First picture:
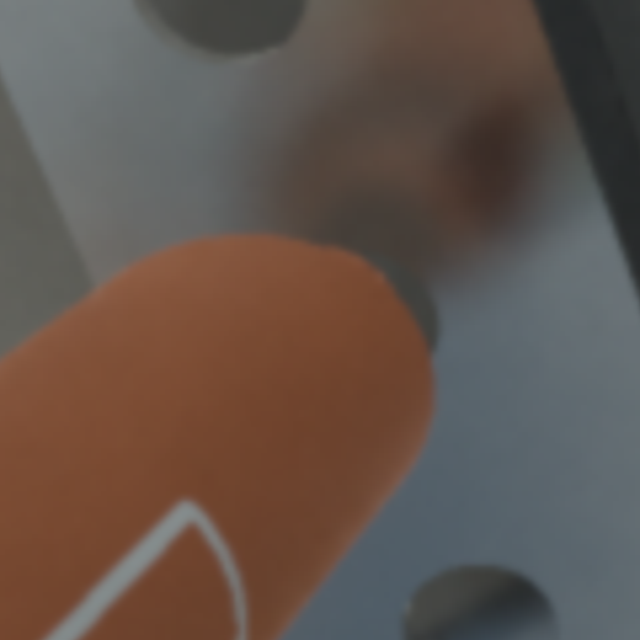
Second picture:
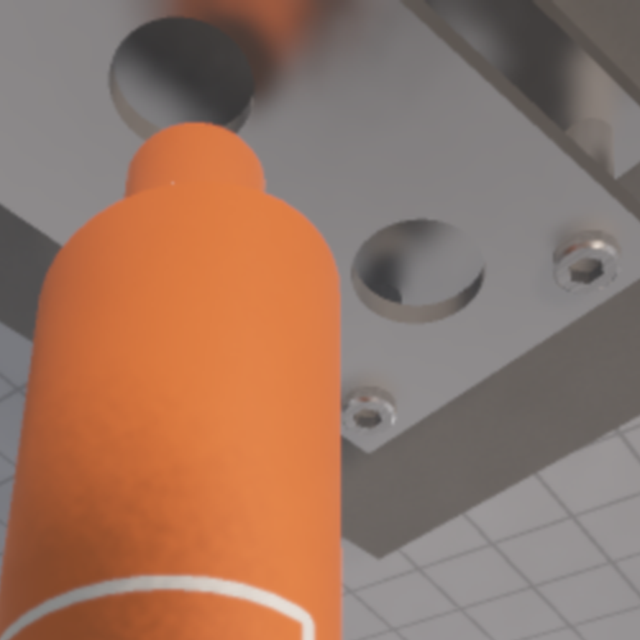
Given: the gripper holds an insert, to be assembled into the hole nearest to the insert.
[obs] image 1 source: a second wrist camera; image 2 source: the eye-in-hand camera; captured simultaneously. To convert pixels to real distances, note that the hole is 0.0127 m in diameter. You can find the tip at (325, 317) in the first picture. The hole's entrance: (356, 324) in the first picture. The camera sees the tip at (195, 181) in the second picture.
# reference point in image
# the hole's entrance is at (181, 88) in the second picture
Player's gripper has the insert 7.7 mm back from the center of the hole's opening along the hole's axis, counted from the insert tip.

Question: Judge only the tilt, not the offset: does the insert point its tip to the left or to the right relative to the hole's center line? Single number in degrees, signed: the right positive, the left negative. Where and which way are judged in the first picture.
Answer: 4
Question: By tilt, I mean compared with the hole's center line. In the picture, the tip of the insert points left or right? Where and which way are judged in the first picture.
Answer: right
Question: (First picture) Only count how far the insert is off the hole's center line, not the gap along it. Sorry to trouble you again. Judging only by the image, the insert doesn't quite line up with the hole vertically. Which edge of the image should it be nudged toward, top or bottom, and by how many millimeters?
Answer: Bottom, 3.8 mm
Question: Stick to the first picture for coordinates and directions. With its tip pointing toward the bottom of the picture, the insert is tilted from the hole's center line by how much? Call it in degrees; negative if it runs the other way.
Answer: 3
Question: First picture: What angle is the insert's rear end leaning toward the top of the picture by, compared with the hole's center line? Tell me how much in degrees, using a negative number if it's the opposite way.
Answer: 3
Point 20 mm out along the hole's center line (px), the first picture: (285, 434)
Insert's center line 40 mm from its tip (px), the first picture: (84, 550)
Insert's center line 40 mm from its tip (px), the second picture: (168, 566)
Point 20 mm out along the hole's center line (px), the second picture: (144, 254)
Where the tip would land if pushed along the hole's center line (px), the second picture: (207, 121)
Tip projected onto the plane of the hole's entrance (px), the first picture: (351, 280)
